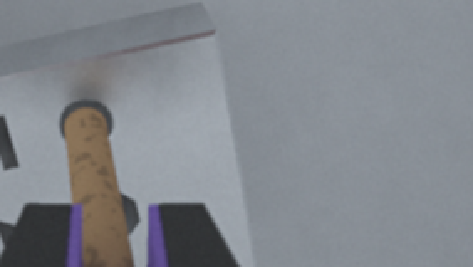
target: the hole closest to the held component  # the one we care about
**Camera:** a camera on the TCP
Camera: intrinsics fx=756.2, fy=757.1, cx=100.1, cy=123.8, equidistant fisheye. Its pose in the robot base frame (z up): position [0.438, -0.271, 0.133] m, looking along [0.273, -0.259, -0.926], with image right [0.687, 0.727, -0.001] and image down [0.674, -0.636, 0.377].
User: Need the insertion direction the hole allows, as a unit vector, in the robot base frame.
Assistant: [0.00, 0.00, -1.00]

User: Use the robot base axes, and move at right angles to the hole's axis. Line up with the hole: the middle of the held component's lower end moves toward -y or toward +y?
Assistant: -y

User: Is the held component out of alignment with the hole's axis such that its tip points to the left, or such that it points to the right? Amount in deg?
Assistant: 5.4° left

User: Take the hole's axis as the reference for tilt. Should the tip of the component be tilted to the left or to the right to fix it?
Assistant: The tip should be tilted to the right.

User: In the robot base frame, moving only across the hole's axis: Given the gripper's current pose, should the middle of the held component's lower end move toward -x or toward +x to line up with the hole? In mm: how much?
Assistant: 2 mm +x

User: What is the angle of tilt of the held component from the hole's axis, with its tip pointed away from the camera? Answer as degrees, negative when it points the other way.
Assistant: -5.6

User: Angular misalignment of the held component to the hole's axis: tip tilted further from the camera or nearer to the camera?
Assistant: Nearer

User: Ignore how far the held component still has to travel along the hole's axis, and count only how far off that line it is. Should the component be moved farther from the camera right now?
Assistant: Yes
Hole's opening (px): (86, 125)
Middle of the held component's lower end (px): (85, 125)
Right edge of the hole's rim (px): (113, 126)
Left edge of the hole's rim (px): (59, 124)
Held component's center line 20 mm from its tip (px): (96, 197)
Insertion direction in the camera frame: [0.00, -0.38, 0.93]
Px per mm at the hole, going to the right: 6.2
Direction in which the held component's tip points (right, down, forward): [-0.09, -0.47, 0.88]
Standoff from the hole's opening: 6 mm
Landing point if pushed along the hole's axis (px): (86, 112)
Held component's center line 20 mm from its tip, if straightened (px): (82, 184)
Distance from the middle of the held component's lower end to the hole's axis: 2 mm
